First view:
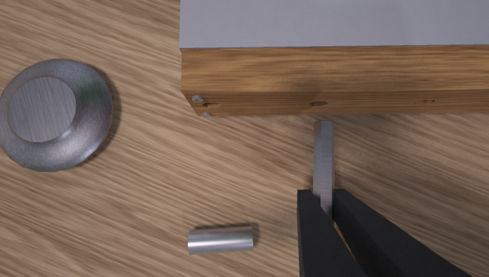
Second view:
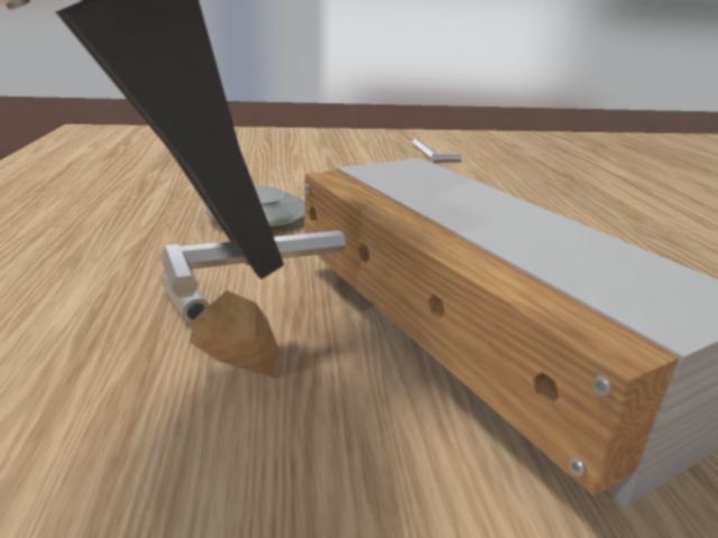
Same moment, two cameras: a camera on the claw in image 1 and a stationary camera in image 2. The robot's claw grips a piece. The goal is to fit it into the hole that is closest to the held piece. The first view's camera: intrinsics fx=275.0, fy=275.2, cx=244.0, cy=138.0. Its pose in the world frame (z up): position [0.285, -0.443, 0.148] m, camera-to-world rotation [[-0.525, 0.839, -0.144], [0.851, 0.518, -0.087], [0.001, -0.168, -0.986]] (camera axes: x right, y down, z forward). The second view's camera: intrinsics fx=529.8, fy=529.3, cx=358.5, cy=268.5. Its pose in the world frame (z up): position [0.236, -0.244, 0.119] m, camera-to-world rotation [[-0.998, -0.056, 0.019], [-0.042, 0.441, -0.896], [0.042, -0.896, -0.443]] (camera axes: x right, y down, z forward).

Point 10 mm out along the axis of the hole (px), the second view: (341, 257)
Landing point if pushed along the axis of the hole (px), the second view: (365, 236)
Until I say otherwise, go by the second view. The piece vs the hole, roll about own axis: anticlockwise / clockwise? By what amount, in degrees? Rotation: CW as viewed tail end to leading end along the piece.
1 degree anticlockwise
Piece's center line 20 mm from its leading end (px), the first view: (323, 171)
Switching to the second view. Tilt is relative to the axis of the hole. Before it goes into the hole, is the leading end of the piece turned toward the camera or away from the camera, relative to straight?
toward
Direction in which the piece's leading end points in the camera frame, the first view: [0.07, -0.98, 0.21]
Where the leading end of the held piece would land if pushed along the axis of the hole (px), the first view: (322, 98)
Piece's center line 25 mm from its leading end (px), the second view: (279, 247)
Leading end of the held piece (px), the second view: (342, 241)
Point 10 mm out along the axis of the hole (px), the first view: (319, 126)
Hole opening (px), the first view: (317, 103)
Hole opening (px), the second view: (364, 253)
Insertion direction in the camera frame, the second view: [0.86, -0.19, 0.47]
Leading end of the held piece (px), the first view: (324, 122)
